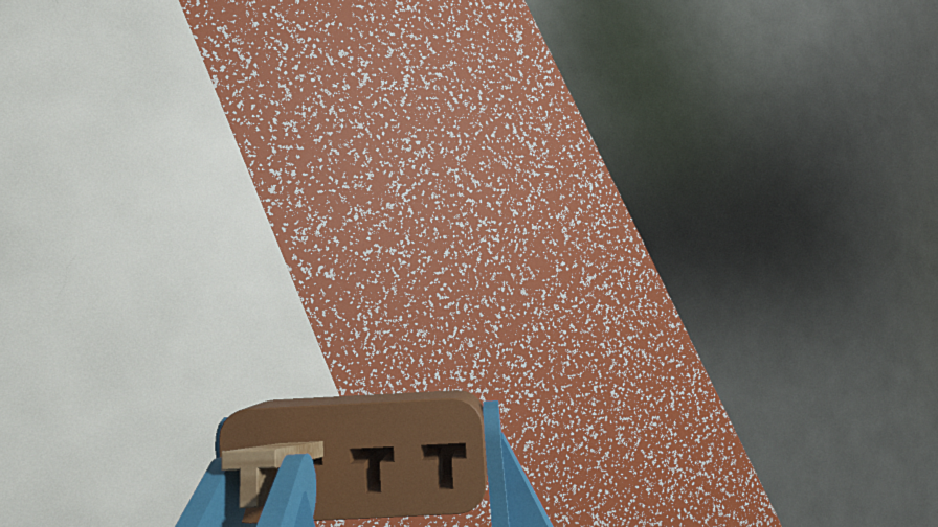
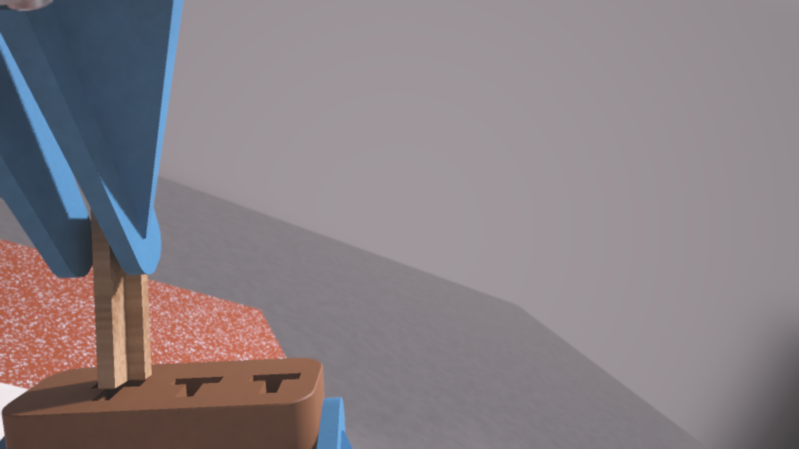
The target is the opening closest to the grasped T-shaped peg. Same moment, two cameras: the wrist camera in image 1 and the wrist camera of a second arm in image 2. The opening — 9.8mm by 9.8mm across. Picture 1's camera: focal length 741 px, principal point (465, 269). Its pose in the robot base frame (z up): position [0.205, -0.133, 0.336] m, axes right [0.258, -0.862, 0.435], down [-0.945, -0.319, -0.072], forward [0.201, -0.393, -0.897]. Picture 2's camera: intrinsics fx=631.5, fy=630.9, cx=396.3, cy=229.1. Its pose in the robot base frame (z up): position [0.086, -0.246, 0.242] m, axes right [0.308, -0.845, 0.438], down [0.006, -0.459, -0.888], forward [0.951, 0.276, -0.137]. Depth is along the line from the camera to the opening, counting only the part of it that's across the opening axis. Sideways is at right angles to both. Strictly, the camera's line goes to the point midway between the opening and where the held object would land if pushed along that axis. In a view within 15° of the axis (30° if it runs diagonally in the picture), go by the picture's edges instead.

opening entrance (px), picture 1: (300, 473)
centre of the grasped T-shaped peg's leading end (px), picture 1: (301, 464)
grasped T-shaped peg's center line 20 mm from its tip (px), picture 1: (274, 472)
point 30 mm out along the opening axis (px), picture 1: (254, 508)
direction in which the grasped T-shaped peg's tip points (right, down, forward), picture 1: [0.04, 0.19, 0.98]
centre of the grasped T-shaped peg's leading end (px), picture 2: (117, 382)
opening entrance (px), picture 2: (111, 390)
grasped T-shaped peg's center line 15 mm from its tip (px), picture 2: (114, 306)
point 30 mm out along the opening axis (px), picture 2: (94, 237)
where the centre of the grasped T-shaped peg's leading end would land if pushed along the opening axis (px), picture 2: (118, 386)
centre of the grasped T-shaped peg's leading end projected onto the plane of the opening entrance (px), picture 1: (302, 464)
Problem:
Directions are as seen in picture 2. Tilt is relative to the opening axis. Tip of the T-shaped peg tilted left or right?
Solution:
Left
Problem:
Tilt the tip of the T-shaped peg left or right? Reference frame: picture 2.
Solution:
Right
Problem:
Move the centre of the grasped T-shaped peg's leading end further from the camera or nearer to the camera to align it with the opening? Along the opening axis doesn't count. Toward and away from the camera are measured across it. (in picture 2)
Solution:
nearer
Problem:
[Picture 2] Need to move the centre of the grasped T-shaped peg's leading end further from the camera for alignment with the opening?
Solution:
no
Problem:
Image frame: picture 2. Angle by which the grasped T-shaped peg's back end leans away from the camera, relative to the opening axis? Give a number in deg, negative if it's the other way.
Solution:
6
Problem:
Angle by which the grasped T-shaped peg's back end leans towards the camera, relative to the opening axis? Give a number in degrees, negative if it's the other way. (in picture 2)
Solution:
-6
